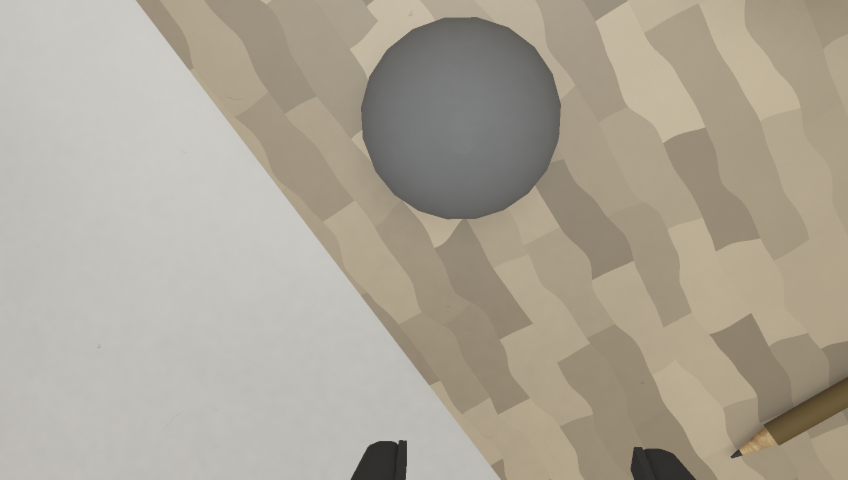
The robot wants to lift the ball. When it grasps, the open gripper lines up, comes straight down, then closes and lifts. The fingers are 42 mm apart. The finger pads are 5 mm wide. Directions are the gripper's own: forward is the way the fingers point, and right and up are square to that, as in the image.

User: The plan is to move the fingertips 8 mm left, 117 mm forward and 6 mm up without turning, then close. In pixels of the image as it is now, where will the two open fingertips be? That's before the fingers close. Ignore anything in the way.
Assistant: (402, 212) and (523, 214)

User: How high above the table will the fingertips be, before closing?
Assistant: 42 mm

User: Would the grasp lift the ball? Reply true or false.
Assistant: false
